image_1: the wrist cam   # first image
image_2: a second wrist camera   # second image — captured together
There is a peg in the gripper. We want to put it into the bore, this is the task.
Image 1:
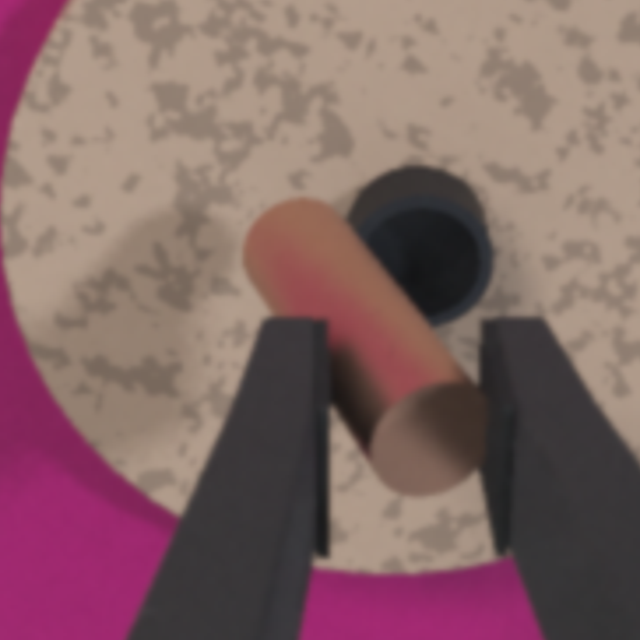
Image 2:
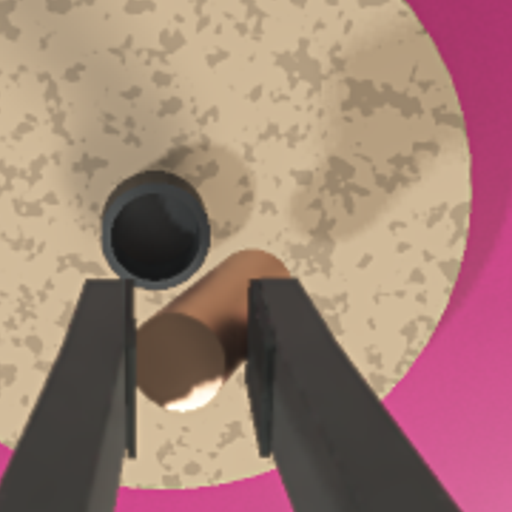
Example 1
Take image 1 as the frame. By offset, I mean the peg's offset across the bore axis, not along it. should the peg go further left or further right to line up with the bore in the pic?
further right

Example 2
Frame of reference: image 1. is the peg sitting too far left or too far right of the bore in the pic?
too far left

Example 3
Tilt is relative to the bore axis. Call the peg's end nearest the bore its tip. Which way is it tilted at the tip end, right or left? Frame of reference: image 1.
left

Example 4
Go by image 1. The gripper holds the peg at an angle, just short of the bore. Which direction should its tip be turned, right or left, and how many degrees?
Right, 18 degrees

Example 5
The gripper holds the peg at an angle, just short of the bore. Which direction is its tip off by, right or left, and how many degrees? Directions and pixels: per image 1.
Left, 18 degrees

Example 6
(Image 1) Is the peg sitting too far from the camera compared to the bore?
No

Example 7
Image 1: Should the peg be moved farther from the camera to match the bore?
Yes

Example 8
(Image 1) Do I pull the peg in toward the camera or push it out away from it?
Push it out away from the camera, 6.4 mm.

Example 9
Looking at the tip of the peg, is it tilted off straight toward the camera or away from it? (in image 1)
Toward
